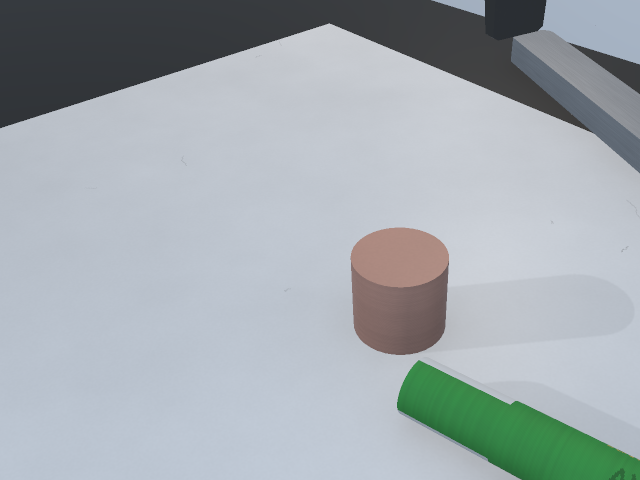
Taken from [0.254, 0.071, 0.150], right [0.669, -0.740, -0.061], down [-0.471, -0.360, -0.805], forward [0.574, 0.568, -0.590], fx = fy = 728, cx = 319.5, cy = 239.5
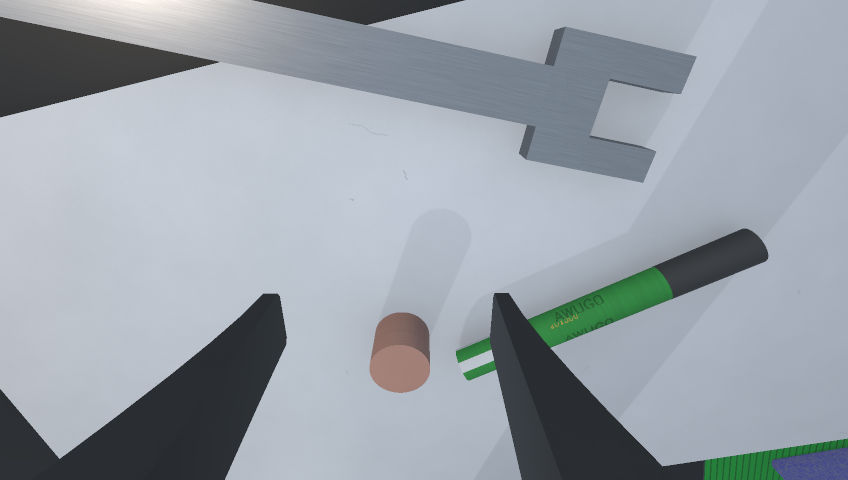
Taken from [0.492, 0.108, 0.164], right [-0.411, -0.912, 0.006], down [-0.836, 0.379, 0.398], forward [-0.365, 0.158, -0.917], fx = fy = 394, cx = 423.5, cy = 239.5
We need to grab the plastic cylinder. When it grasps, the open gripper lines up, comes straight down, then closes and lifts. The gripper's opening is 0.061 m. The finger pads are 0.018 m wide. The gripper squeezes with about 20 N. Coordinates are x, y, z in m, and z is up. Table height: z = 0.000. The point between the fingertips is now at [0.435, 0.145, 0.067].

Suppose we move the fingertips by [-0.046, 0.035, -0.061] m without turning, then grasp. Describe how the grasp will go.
It's held firmly, and lifts cleanly.

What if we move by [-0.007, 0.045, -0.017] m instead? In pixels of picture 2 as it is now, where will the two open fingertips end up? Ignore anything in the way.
[200, 348] and [372, 348]

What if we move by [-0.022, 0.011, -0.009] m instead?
[299, 363] and [479, 362]

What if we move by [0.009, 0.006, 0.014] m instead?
[227, 327] and [466, 326]

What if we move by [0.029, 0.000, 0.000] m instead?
[223, 233] and [453, 232]
